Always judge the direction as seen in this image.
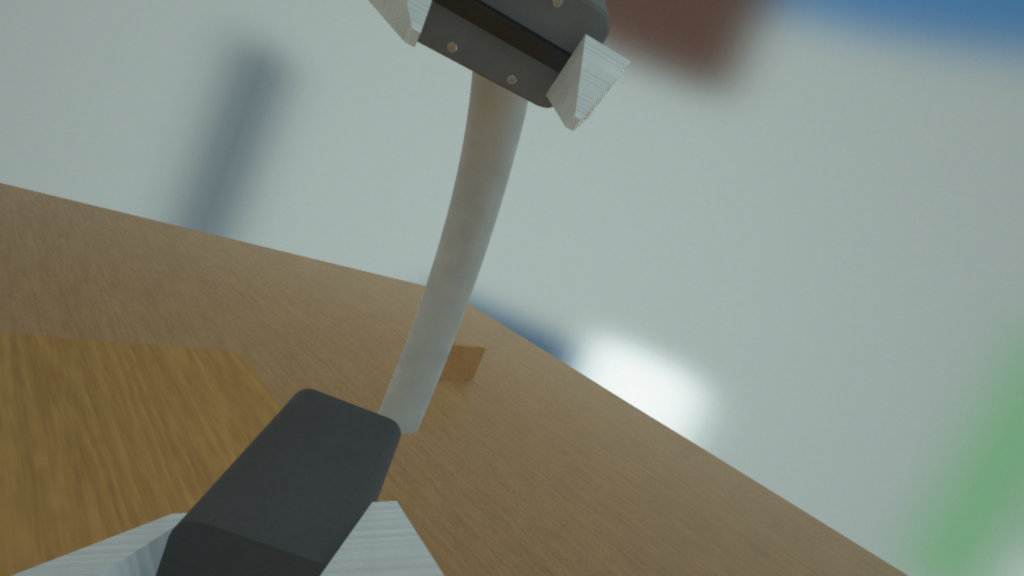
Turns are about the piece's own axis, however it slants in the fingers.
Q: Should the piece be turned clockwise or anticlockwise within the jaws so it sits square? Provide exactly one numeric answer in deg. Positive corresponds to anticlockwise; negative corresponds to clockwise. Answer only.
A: 27

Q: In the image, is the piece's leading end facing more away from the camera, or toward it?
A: away

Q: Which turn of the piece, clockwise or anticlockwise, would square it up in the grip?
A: anticlockwise
